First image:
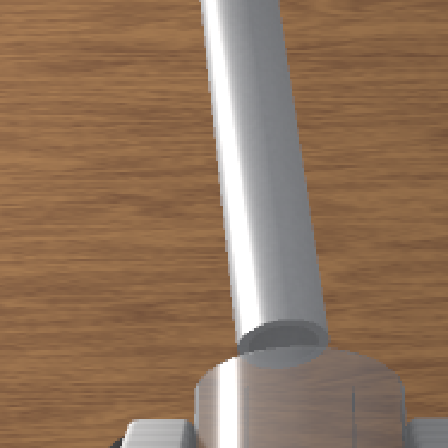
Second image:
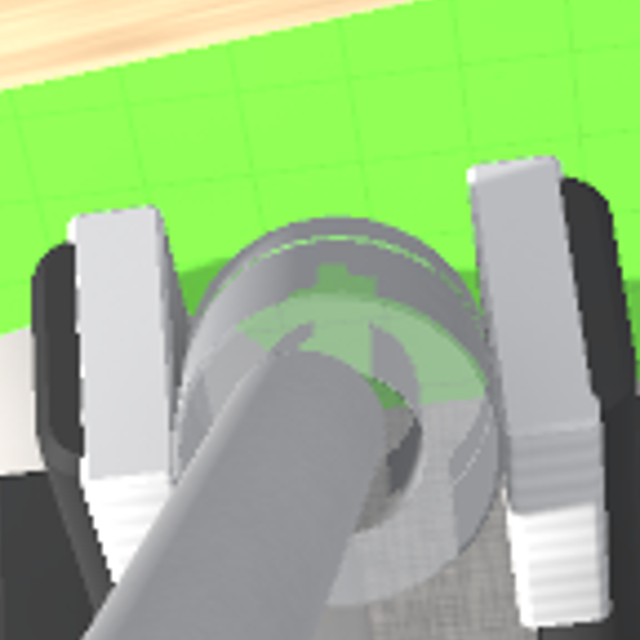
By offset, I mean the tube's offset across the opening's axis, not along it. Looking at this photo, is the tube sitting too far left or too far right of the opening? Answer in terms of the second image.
It's sitting too far left.
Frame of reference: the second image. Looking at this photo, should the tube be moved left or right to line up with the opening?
It should be moved right.
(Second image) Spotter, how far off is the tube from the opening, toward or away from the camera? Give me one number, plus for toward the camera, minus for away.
+4.4 mm
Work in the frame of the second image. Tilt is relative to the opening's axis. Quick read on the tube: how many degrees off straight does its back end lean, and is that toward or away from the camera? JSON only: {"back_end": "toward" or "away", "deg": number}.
{"back_end": "toward", "deg": 3}
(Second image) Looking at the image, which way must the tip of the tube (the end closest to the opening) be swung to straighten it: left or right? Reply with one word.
left
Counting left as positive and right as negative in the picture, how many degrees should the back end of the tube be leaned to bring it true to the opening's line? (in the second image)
-6°
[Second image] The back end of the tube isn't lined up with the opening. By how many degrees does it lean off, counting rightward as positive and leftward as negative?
-6°
